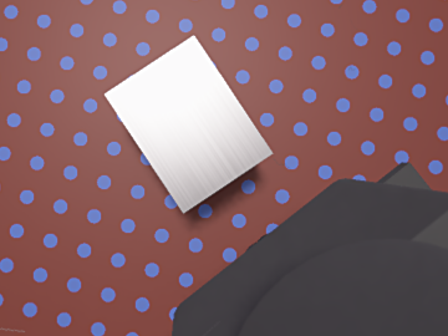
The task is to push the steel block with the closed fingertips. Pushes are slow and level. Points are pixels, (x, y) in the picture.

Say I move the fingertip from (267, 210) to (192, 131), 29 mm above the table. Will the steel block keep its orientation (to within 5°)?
Yes.
